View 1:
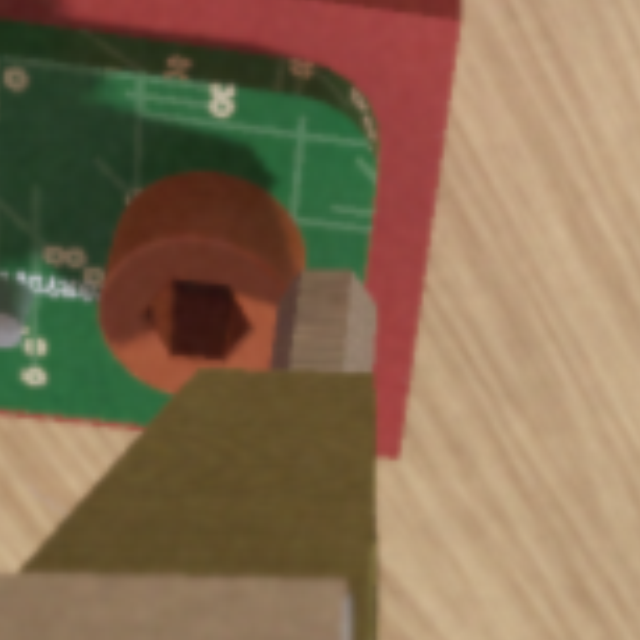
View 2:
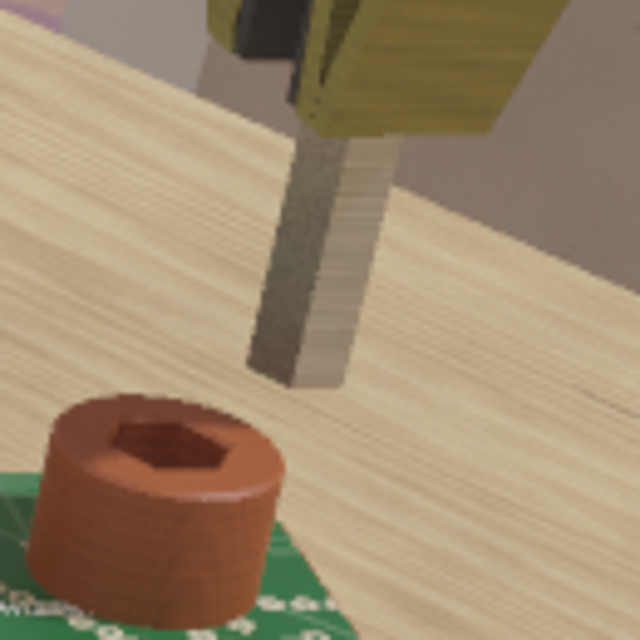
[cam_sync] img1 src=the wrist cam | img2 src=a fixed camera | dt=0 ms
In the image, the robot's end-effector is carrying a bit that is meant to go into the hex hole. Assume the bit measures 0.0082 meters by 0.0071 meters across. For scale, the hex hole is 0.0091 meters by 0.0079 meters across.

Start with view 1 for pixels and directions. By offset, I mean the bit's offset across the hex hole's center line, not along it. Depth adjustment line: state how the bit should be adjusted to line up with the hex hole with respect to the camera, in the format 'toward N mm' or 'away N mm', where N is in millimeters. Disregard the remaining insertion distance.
away 6.5 mm
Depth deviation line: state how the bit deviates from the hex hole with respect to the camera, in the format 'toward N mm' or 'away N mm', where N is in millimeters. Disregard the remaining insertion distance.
toward 6.5 mm
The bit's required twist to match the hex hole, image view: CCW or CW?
CW
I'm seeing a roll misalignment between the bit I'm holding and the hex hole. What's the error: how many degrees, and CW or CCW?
6.4° CCW
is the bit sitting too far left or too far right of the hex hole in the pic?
too far right
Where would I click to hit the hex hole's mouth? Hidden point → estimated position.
[197, 322]
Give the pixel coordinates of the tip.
[327, 302]
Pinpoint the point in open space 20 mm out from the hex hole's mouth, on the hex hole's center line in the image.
[169, 466]
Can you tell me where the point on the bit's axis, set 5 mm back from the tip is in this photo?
[324, 336]
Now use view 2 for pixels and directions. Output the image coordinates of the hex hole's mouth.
[169, 443]
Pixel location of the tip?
[295, 370]
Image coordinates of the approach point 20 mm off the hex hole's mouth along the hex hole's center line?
[223, 189]
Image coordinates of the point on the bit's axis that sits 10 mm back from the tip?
[324, 246]
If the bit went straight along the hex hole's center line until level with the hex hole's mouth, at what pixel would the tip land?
[286, 410]
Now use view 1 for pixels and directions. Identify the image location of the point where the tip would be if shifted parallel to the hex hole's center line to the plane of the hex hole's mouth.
[330, 280]
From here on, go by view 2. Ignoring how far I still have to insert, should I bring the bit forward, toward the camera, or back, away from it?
I should bring it forward.
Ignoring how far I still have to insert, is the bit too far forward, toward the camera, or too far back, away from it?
It's too far back.
